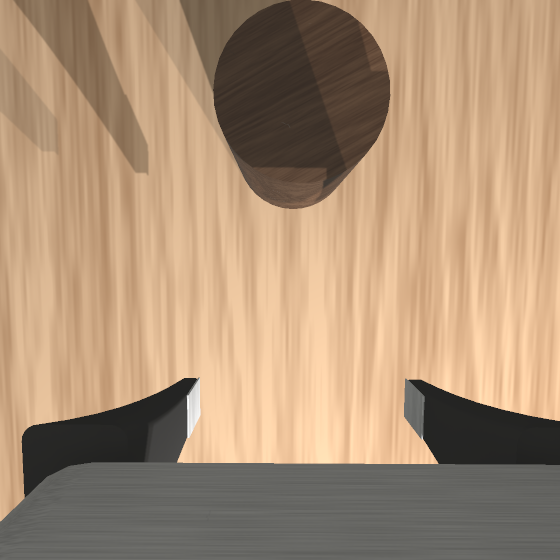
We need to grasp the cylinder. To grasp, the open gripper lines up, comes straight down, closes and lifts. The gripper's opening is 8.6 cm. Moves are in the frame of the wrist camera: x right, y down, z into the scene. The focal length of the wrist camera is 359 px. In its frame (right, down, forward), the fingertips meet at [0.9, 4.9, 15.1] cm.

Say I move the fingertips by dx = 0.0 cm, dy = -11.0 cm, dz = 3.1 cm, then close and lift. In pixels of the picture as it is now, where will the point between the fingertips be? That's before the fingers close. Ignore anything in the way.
[298, 159]

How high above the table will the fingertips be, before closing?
4.5 cm

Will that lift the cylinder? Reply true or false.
true

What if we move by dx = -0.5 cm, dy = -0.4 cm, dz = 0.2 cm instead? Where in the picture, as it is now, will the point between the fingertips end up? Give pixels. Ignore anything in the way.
[289, 386]

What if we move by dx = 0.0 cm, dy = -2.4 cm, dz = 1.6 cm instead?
[300, 334]
